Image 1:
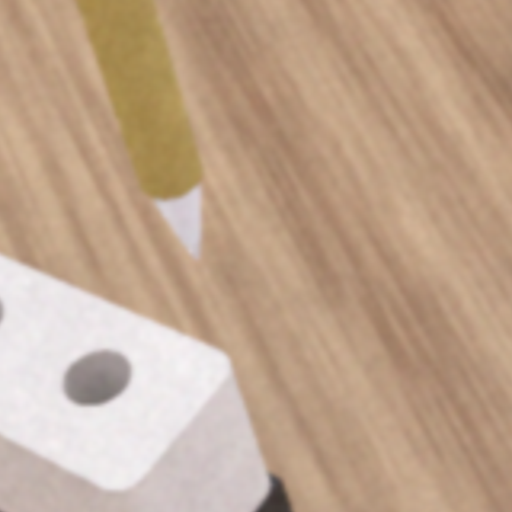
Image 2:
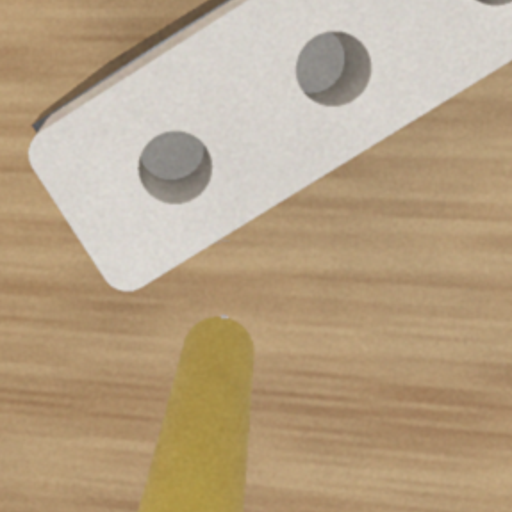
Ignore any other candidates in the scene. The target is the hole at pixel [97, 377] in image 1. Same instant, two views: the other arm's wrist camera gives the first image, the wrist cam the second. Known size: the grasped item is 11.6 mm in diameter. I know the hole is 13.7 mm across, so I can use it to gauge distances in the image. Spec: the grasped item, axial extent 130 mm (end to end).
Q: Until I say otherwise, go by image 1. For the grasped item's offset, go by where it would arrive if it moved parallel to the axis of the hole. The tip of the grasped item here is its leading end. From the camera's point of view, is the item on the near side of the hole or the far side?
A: The far side.
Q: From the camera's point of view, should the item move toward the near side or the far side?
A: Toward the near side.
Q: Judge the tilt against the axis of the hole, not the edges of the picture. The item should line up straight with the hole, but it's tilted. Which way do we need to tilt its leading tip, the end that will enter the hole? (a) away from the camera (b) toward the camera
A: b
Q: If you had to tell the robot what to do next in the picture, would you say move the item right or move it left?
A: I'd say move it left.
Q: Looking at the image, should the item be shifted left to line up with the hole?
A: Yes
